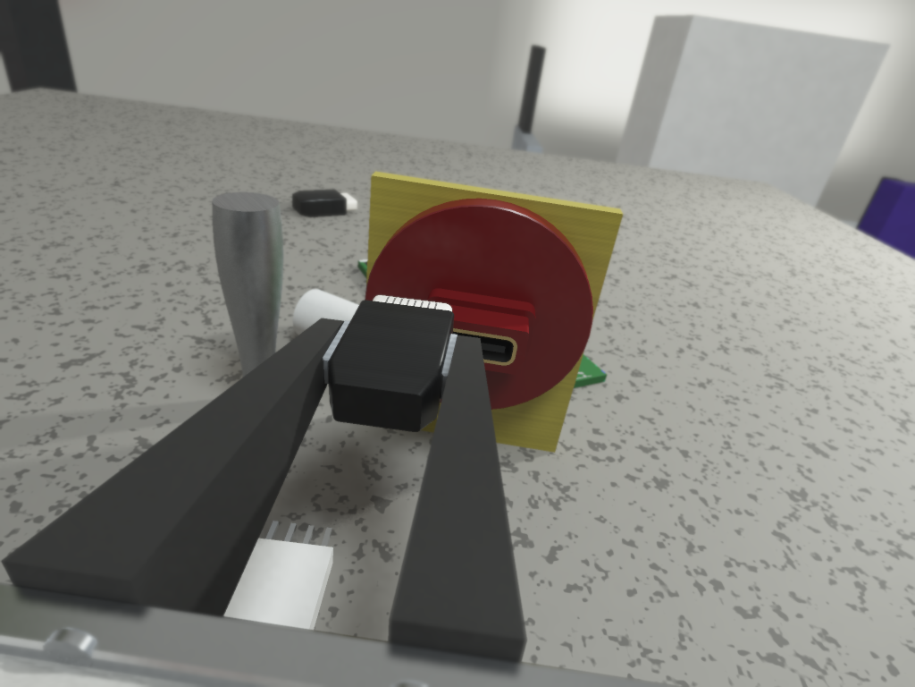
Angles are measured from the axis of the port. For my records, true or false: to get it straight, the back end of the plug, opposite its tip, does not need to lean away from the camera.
True

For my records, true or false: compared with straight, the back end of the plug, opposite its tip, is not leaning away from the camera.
False

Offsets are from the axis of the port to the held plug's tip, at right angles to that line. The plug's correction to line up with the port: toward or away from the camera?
Away

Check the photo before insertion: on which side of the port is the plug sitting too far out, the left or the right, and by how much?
The left, 19 mm

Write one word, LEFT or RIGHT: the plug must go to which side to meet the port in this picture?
RIGHT

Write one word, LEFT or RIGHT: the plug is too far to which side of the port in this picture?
LEFT

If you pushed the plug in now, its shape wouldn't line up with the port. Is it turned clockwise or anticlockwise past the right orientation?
It's turned anticlockwise past it.

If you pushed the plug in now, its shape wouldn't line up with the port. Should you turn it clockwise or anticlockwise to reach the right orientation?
Turn it clockwise.

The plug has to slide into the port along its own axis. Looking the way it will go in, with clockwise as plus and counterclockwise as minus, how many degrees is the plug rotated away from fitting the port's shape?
-2.1°
